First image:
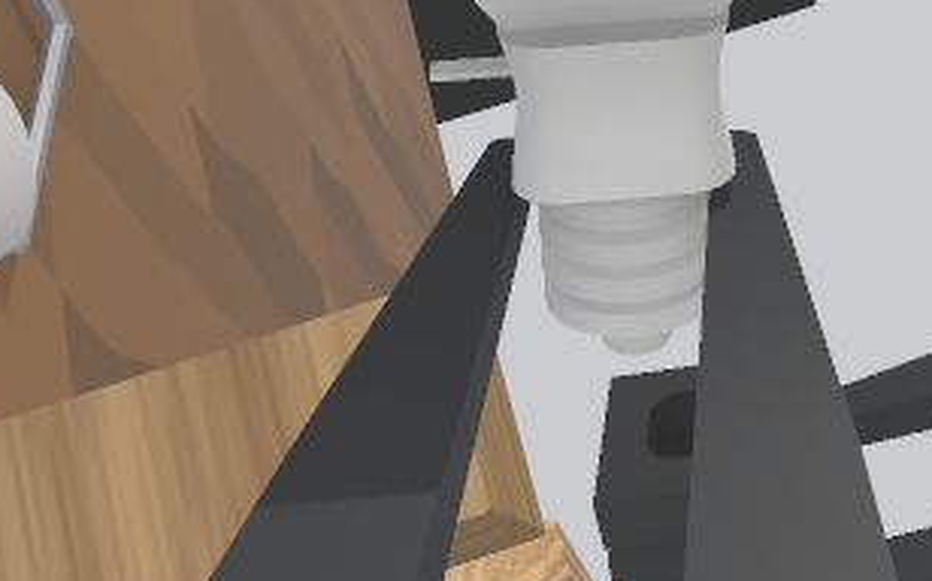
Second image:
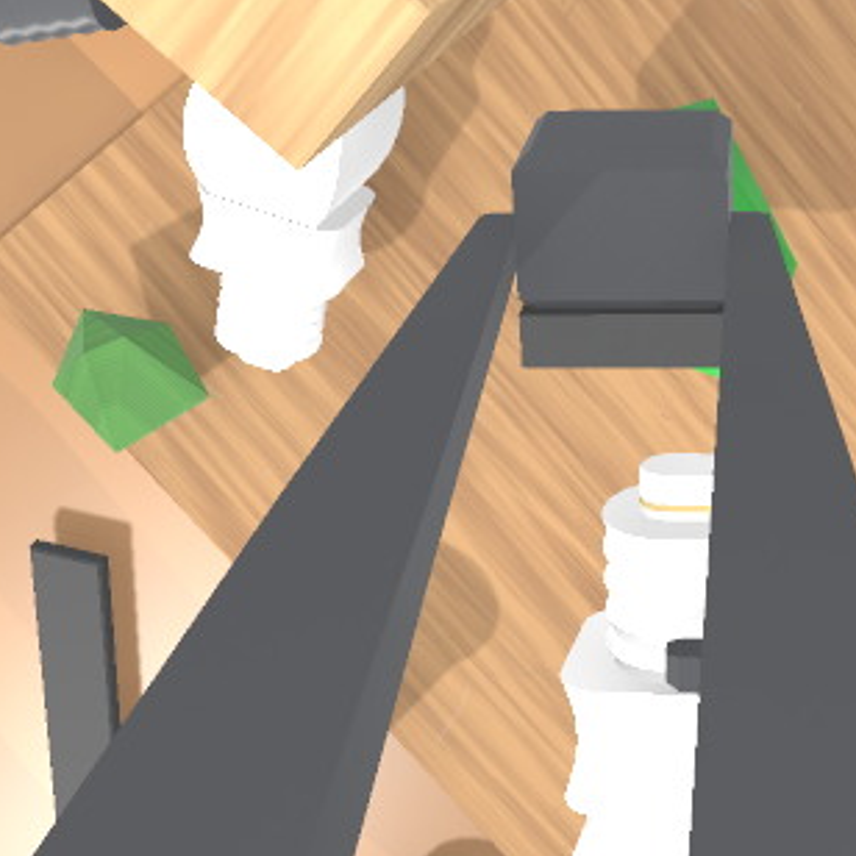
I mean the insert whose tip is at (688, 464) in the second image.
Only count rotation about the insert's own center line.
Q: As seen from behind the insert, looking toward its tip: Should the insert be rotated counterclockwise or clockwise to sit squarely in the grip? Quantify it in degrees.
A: 6.1 deg clockwise

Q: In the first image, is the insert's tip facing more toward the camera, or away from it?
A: away
